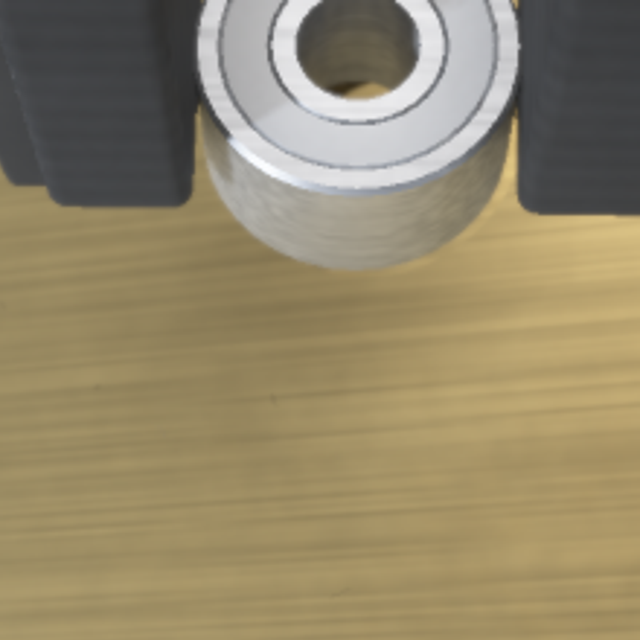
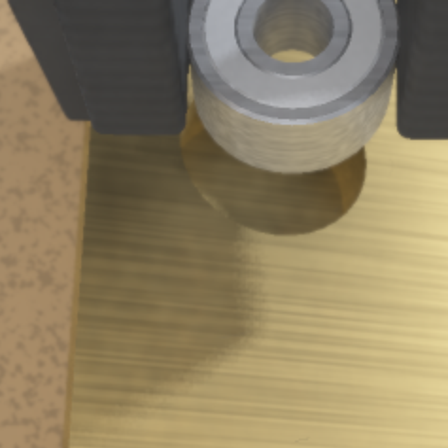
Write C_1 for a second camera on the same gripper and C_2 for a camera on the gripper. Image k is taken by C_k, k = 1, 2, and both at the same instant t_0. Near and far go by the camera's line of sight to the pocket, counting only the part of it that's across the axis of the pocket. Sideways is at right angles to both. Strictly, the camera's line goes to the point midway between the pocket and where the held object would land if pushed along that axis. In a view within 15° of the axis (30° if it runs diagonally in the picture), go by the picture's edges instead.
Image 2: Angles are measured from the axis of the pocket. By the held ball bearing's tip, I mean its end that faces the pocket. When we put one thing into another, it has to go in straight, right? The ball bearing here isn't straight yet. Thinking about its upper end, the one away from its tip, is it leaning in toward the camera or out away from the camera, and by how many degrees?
In toward the camera, 8 degrees.
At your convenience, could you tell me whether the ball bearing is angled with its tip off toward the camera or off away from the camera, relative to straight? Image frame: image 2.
Away
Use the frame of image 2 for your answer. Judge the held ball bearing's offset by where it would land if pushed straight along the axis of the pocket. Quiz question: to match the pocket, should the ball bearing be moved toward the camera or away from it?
Toward it
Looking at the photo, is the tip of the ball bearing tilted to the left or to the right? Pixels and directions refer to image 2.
To the right.
